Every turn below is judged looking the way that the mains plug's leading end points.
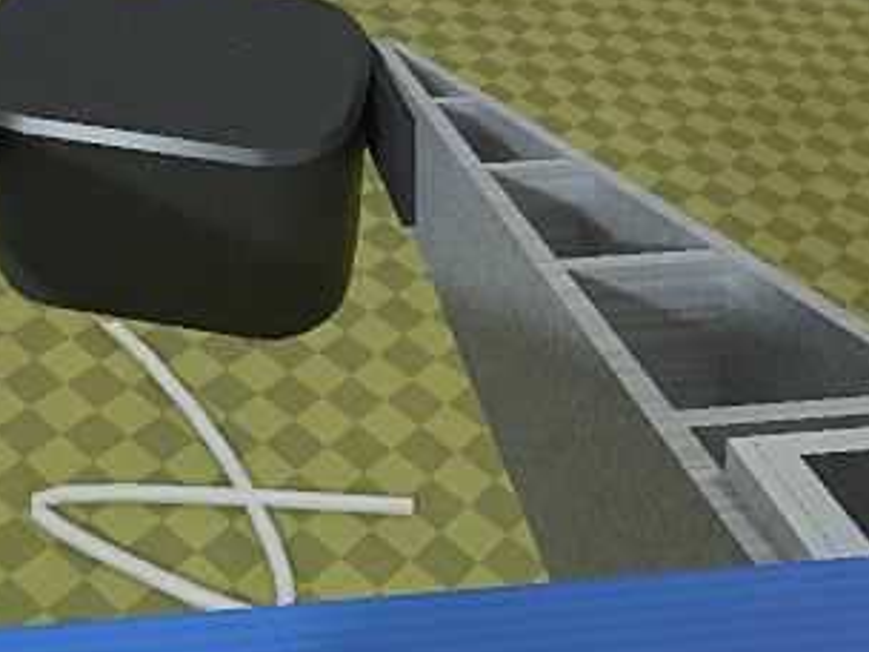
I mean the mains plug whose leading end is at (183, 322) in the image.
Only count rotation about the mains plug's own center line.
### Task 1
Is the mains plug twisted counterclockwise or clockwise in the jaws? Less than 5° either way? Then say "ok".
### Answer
Clockwise
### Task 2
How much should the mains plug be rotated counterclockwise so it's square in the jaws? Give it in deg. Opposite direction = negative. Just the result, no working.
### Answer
+16
